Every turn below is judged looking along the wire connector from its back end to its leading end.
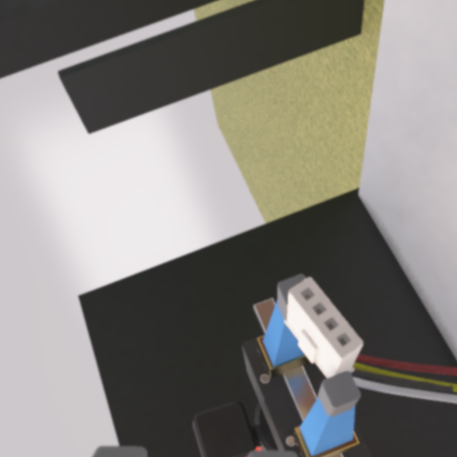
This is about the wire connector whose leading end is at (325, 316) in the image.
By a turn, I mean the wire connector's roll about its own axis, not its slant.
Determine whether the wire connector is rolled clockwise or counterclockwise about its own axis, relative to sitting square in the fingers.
Clockwise
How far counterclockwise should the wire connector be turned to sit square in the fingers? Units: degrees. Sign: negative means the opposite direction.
13
